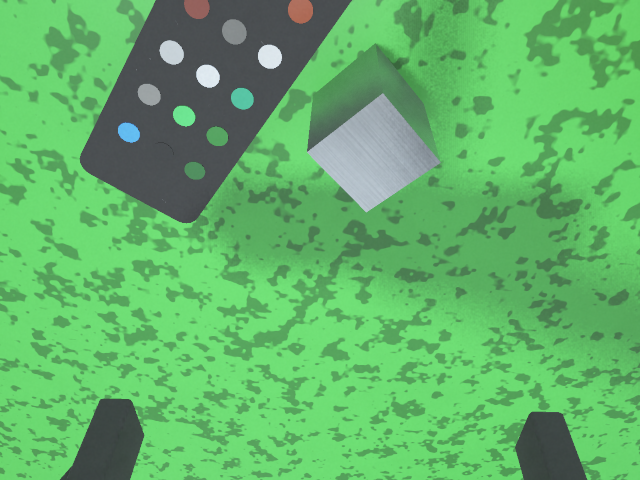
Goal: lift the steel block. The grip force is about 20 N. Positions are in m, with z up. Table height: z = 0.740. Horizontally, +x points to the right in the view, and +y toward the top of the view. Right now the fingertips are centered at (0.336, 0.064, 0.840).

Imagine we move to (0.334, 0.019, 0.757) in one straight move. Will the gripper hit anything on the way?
No
